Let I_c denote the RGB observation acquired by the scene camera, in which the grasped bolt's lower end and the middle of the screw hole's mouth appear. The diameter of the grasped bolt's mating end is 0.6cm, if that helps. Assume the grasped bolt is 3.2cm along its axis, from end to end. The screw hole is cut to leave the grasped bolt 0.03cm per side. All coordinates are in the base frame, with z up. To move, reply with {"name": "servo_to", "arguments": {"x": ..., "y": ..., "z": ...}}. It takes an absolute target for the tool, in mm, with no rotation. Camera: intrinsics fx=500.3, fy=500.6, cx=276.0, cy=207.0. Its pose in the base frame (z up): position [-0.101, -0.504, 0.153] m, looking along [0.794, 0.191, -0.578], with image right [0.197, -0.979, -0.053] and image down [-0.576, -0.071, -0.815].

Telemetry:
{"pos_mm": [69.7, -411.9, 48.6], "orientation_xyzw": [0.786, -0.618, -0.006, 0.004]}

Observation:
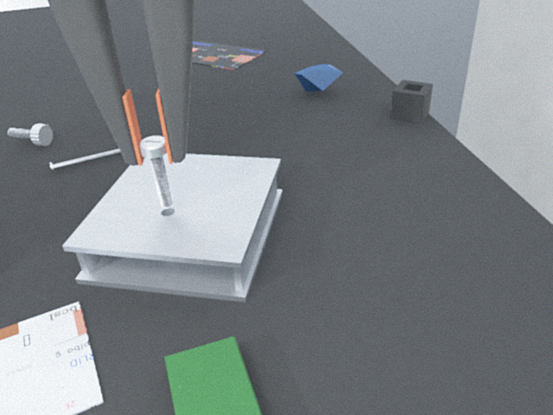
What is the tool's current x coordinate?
69.7
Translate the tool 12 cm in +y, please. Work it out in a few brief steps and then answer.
Now at [69.7, -411.9, 48.6]
Move by [0.0, 120.0, 0.0]
x: 69.7 + 0.0 = 69.7
y: -411.9 + 120.0 = -291.9
z: 48.6 + 0.0 = 48.6
So: {"name": "servo_to", "arguments": {"x": 69.7, "y": -291.9, "z": 48.6}}
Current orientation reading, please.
[0.786, -0.618, -0.006, 0.004]
